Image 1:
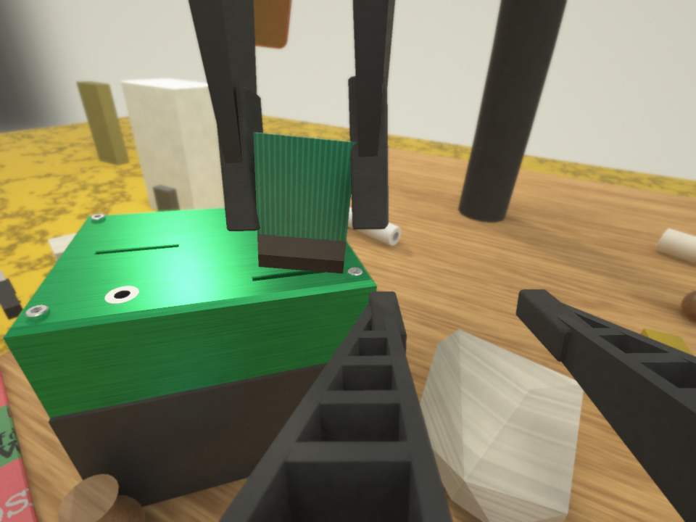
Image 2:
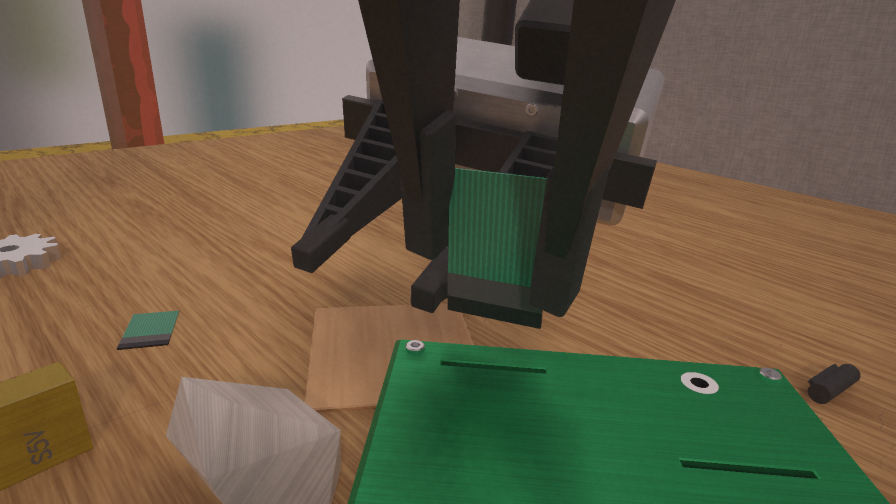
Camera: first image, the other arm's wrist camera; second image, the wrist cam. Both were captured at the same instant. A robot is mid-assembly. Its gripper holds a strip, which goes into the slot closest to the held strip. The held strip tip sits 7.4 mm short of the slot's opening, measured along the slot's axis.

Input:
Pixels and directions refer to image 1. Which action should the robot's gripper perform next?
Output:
Roll the strip 18 degrees counterclockwise, as seen from its tail end. Shift the strip 2 mm left and 9 mm away from the camera. Then slide it straight in.
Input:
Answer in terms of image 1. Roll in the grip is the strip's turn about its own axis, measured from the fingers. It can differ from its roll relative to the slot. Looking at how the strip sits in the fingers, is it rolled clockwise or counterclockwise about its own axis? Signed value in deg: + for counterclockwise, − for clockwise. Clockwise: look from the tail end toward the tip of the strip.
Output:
8
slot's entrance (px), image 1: [293, 274]
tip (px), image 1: [301, 269]
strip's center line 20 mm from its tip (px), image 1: [303, 201]
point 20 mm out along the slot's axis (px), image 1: [291, 214]
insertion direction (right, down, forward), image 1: [-0.06, 0.86, 0.51]
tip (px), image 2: [493, 318]
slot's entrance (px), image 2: [493, 366]
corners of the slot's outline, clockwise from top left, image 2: [442, 360], [545, 368], [546, 372], [441, 364]
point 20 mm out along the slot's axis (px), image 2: [501, 288]
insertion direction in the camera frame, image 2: [-0.05, 0.91, 0.40]
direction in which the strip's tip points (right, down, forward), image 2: [-0.01, 0.92, 0.40]
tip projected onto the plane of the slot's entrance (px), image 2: [490, 344]
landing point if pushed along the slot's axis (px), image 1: [301, 290]
